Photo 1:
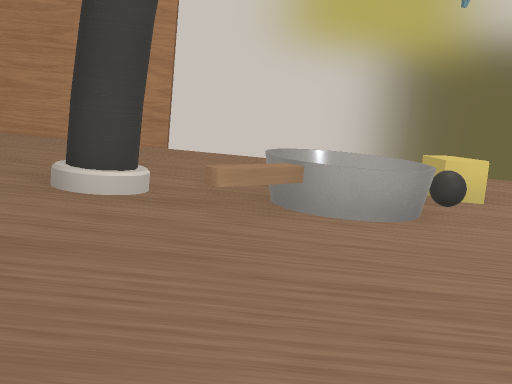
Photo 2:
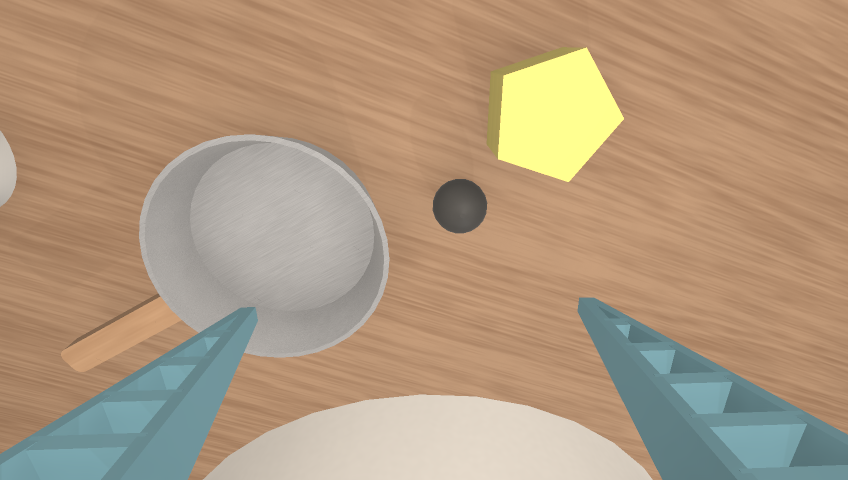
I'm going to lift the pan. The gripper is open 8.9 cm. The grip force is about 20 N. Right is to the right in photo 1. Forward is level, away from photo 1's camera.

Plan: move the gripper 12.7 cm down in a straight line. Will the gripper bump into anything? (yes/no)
no
